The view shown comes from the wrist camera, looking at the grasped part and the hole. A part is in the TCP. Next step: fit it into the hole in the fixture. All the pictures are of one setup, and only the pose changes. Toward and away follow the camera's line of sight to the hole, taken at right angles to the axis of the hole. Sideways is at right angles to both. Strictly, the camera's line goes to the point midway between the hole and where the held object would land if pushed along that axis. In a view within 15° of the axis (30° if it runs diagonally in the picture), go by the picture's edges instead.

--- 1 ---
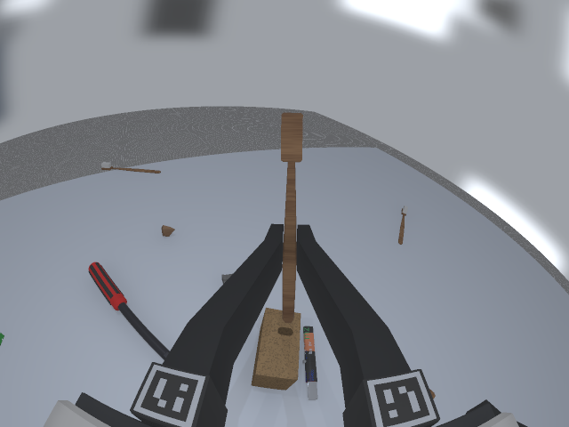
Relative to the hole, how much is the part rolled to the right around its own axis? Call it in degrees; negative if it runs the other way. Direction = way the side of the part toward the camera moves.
1.2
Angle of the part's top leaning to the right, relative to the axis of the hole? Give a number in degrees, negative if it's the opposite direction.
-14.7
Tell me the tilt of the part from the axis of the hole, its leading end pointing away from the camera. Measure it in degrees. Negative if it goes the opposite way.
-8.7
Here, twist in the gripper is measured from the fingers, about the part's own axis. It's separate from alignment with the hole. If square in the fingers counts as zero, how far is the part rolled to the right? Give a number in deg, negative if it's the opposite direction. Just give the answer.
0.0
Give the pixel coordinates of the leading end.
[288, 322]

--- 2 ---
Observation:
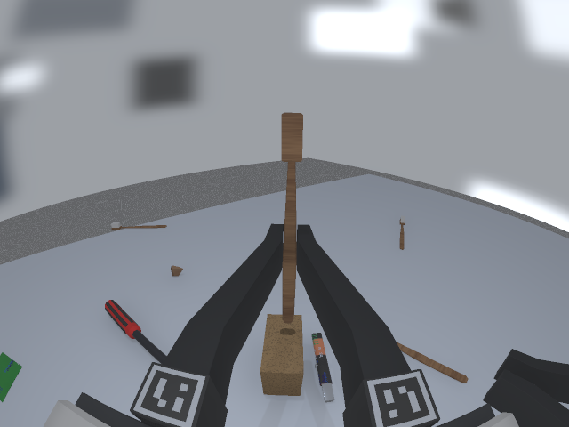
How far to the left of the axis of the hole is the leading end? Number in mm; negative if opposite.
0
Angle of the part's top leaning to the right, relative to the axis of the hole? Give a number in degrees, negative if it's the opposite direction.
0.1
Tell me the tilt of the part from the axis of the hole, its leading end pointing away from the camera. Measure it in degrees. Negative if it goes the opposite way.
-0.2
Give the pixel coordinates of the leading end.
[287, 322]

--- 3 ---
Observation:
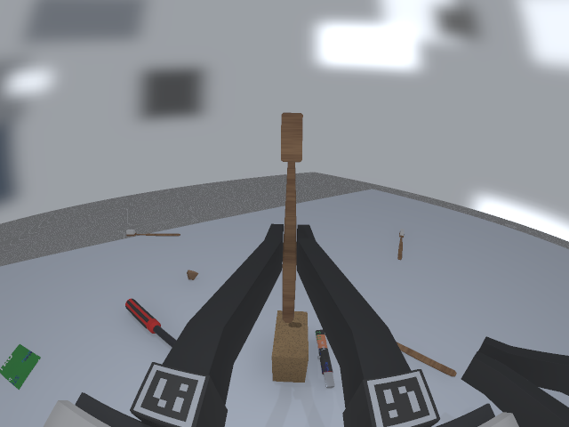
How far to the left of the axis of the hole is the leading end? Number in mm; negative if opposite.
6
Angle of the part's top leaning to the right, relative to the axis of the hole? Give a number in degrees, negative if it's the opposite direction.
-0.3
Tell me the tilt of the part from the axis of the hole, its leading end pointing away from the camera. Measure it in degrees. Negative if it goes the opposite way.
3.4
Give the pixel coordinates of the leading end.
[288, 322]

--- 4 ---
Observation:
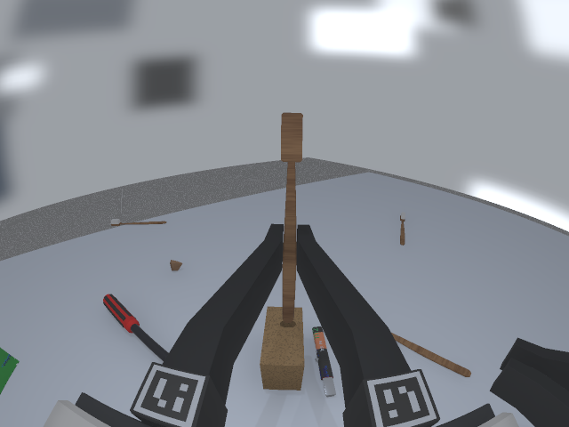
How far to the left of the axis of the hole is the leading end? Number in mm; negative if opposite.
0
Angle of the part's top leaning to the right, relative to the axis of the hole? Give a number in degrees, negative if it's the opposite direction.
0.0
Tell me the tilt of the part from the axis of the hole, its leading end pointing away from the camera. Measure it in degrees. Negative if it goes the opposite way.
0.0
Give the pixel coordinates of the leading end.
[288, 322]

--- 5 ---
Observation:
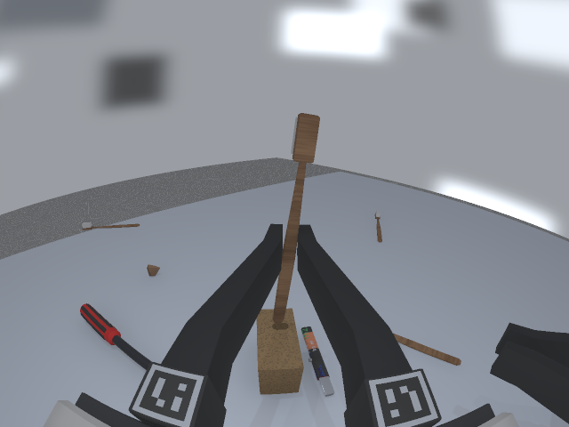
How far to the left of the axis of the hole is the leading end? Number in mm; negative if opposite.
2
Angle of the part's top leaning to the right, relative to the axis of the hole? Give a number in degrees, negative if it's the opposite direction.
4.7
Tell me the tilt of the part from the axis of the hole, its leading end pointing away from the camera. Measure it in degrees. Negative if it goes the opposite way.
-0.7
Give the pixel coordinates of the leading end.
[277, 322]

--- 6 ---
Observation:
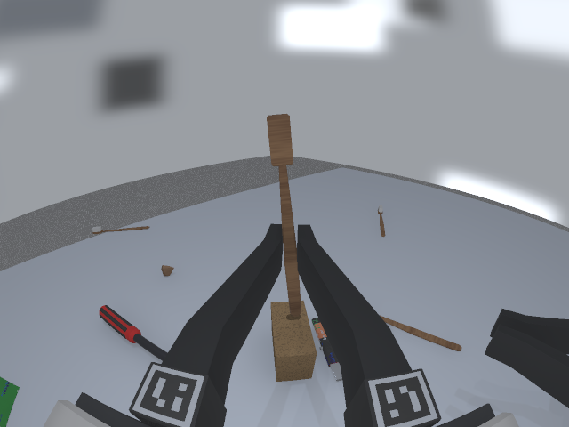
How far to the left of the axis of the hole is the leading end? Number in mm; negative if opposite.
-2
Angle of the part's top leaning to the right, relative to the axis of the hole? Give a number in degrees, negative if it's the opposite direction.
-5.0
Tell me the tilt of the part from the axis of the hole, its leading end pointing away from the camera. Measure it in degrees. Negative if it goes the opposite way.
5.6
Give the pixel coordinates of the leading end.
[295, 315]

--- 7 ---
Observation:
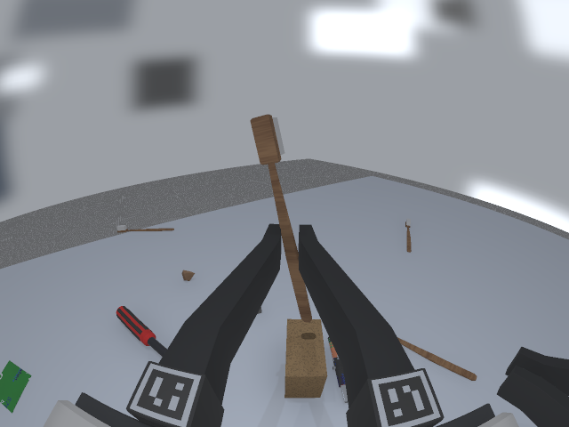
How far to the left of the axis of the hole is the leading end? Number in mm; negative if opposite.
2
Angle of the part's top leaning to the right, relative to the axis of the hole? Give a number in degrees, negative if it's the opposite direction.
-12.3
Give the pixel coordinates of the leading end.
[307, 321]

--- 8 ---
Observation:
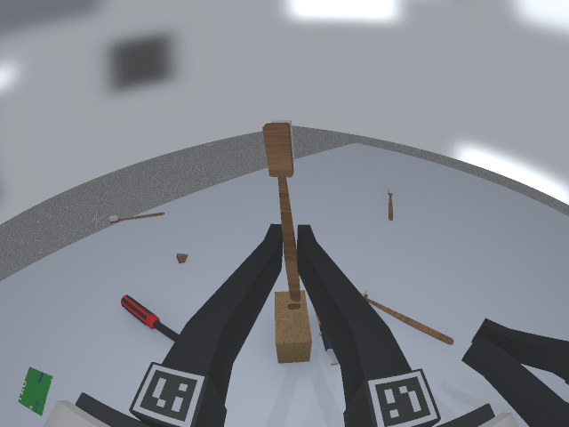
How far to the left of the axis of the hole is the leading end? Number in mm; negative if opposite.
-1
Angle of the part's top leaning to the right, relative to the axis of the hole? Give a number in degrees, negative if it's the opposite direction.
-2.9
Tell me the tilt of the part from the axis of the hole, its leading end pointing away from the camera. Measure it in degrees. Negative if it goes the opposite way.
10.5
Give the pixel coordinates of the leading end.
[295, 300]
